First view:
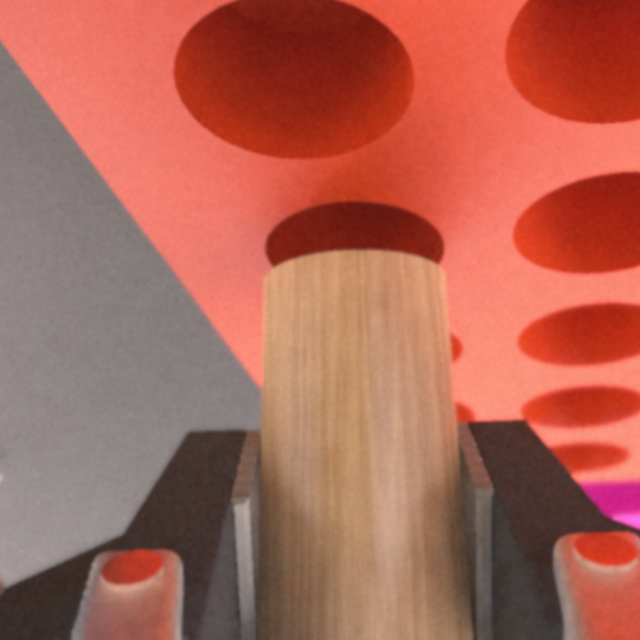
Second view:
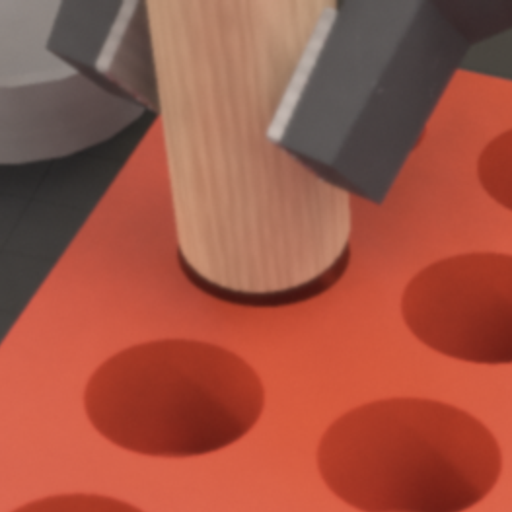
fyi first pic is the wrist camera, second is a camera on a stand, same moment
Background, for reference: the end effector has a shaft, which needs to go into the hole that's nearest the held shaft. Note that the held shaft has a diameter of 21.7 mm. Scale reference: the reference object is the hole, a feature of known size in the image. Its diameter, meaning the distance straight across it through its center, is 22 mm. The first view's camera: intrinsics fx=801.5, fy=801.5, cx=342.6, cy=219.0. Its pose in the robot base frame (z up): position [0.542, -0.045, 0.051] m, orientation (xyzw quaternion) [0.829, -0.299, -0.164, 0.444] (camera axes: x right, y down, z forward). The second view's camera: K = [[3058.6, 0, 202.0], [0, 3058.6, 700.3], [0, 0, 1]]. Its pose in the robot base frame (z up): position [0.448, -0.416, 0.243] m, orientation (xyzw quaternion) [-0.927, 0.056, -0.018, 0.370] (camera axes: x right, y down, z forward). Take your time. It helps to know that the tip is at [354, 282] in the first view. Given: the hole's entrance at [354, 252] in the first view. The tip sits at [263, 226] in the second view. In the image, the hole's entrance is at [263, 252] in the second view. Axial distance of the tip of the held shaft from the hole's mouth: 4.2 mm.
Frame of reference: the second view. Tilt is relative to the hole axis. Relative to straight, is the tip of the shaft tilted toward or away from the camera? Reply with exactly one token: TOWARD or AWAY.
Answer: AWAY
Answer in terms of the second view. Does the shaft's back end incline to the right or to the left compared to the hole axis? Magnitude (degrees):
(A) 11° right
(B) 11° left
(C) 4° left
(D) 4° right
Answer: C
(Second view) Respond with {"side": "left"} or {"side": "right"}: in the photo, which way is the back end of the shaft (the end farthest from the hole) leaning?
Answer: {"side": "left"}
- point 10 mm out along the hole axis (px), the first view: [354, 326]
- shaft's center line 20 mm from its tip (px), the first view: [359, 454]
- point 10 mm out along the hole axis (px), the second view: [264, 188]
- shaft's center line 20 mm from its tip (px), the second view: [252, 113]
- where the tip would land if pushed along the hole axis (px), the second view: [263, 252]
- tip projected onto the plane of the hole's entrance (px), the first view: [354, 252]
